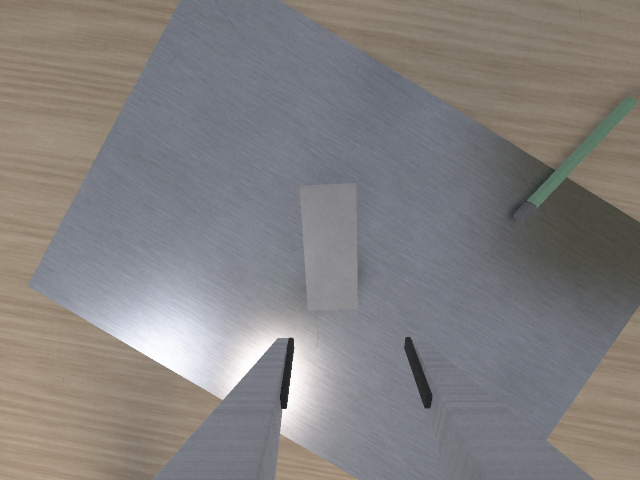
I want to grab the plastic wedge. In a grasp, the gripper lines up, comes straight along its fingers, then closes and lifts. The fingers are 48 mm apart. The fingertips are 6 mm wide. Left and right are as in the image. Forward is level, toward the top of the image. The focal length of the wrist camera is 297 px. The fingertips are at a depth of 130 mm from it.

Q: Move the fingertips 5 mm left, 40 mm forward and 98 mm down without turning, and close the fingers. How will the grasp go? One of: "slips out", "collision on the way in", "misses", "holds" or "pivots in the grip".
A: misses

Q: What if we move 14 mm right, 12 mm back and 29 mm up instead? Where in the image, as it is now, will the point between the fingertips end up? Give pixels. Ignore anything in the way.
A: (395, 412)

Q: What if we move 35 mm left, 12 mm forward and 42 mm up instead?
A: (241, 359)

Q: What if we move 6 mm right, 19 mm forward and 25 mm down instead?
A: (357, 287)

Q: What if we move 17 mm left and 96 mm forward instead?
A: (308, 115)

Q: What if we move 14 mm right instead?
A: (380, 342)

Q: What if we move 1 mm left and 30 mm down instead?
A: (342, 319)

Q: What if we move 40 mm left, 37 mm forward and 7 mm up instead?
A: (253, 258)
